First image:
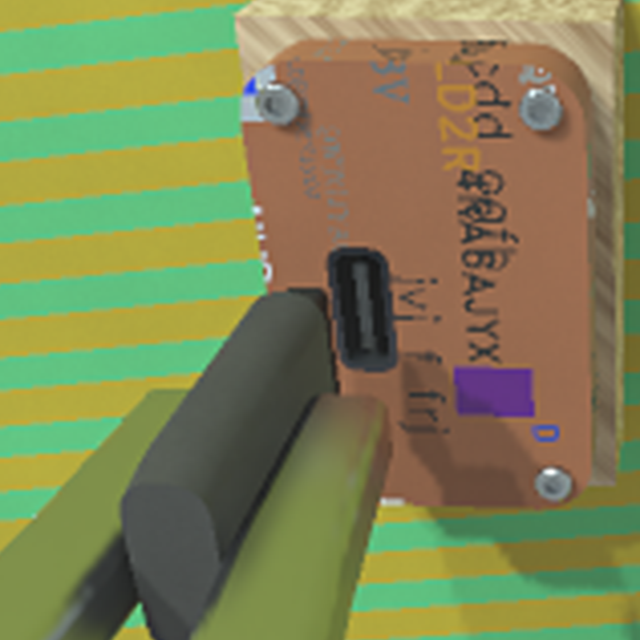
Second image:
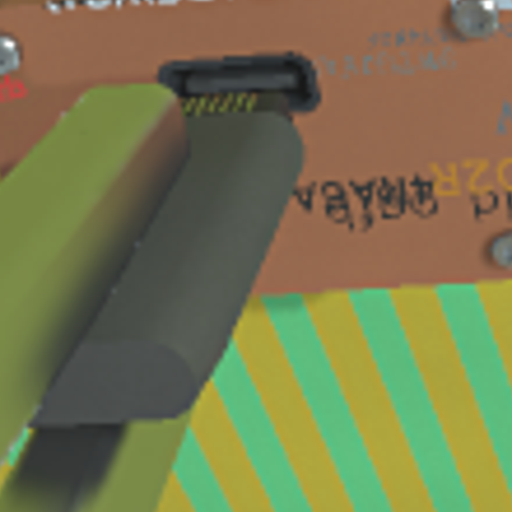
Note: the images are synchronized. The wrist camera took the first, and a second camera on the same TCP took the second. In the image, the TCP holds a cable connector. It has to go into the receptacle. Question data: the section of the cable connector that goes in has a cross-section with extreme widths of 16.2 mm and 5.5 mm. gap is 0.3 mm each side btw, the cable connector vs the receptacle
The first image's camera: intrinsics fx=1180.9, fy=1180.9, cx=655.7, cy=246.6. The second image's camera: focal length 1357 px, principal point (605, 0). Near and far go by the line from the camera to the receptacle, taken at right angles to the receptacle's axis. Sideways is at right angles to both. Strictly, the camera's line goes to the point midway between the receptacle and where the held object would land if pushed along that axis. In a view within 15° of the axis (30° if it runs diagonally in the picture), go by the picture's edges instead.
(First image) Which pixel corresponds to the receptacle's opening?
(363, 311)
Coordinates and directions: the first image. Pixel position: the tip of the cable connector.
(313, 342)
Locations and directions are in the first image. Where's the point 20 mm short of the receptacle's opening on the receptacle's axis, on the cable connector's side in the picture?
(319, 392)
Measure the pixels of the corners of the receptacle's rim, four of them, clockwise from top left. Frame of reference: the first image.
(333, 255), (379, 256), (391, 365), (347, 363)
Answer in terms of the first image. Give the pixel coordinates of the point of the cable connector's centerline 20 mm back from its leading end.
(259, 434)
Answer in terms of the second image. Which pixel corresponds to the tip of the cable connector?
(219, 115)
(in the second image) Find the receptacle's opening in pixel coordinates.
(238, 87)
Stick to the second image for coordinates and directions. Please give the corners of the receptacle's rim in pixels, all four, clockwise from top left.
(163, 70), (303, 59), (313, 104), (176, 114)
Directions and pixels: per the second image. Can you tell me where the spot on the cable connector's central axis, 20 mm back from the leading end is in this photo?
(160, 222)
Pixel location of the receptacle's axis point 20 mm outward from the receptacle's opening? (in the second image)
(186, 182)
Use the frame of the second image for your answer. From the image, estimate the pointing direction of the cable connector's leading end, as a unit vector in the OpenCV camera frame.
[0.04, -0.45, 0.89]
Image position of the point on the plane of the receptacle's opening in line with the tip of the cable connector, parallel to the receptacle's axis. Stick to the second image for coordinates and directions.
(248, 64)
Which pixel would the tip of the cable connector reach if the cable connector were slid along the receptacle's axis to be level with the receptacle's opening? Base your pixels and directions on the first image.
(339, 298)
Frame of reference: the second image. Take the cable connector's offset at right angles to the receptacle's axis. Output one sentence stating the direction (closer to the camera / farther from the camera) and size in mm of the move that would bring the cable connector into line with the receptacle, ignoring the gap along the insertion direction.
Move it 3.5 mm farther from the camera.
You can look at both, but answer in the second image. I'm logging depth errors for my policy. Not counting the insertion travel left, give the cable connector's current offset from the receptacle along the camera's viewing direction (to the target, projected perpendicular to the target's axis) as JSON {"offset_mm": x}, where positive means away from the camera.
{"offset_mm": -3.5}
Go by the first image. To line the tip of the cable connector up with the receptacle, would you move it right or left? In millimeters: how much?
Right, 3.5 mm
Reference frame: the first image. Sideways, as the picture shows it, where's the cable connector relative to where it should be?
Too far left
